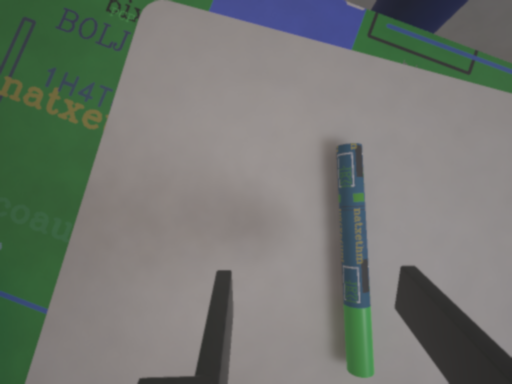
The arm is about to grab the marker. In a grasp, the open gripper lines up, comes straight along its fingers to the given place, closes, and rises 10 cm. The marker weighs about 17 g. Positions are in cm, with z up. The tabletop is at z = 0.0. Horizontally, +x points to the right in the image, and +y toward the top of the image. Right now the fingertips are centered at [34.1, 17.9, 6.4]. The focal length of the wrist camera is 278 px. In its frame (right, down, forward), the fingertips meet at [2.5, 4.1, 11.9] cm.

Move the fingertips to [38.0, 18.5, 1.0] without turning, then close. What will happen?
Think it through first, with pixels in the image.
Open fingertips: [301, 255] and [413, 252]
Their height above the table: 1.0 cm
Way in: clear.
The fingers overlap it by 1.0 cm from their tips.
Width at the pads: 1.5 cm
Once gripped, the pads press on it about 5° from head-on.
Weight: about 17 g
Center of mass: [354, 255]
The pads can hold that.
Answer: It's held firmly, and lifts cleanly.
